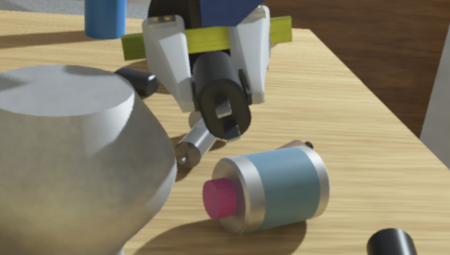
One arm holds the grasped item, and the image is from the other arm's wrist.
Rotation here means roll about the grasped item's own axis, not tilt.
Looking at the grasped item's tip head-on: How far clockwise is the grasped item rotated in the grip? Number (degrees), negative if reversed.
-14
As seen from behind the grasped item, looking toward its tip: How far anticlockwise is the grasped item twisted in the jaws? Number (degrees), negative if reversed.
-14
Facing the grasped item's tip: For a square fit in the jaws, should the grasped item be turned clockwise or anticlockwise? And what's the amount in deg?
clockwise, 14 deg
